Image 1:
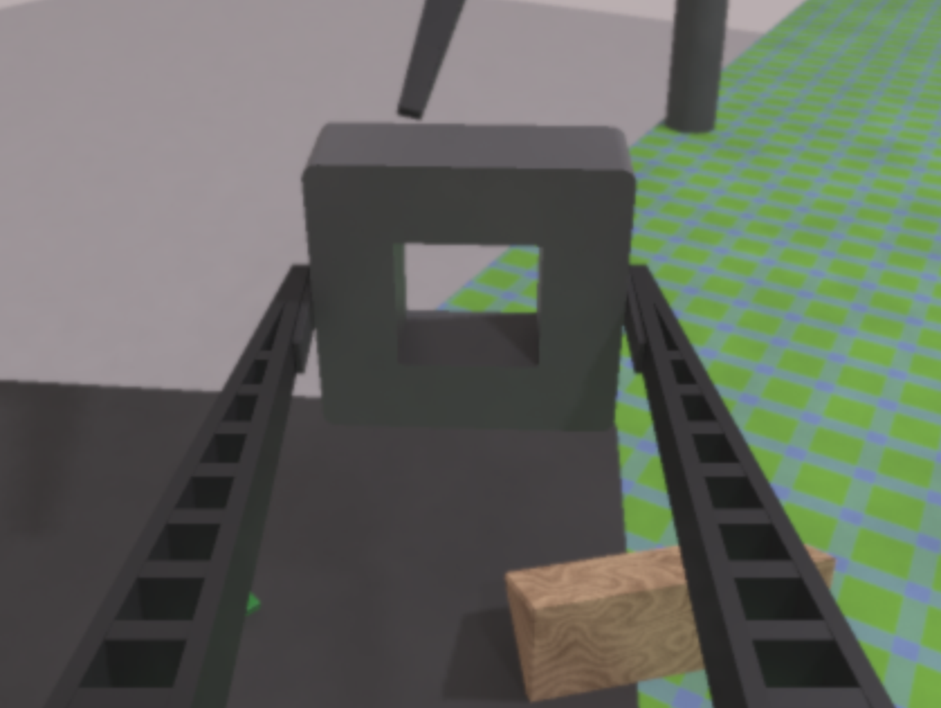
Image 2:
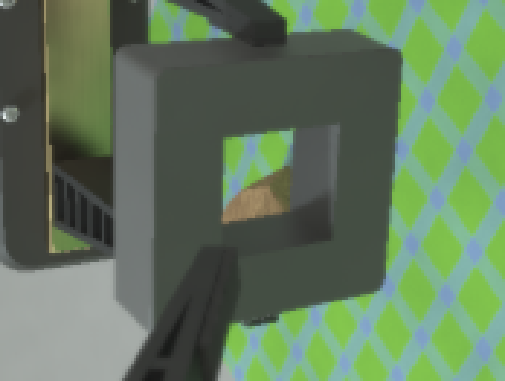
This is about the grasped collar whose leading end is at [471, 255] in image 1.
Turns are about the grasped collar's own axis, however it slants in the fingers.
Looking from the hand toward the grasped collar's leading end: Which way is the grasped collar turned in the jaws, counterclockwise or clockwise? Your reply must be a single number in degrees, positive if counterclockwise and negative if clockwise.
0

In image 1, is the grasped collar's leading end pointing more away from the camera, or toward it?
away

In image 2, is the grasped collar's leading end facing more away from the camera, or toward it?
toward
